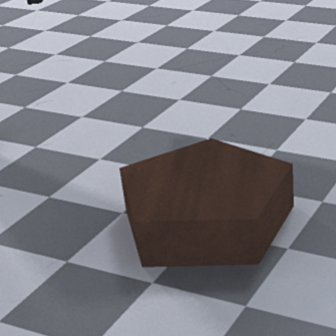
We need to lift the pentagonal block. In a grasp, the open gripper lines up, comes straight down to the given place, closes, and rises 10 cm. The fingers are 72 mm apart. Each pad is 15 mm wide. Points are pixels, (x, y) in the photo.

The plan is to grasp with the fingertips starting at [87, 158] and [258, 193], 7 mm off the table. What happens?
A finger hits the pentagonal block on the way in.
